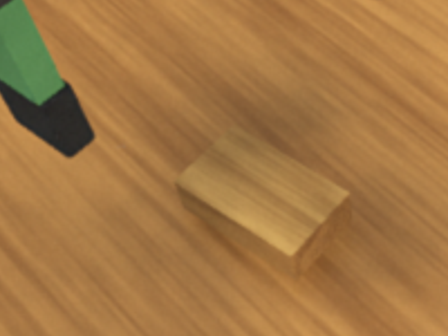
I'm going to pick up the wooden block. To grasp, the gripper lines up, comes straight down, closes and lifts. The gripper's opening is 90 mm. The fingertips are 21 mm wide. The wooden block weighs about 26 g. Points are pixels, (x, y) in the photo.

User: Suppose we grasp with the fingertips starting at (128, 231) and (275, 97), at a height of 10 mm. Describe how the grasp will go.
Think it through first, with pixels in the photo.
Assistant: Way in: clear.
The fingers overlap it by 9 mm from their tips.
Width at the pads: 36 mm
Once gripped, the pads press on it head-on.
Weight: about 26 g
Center of mass: (264, 200), 29 mm horizontally from the middle of where it's gripped
The pads can hold that.
Answer: It's held firmly, and lifts cleanly.
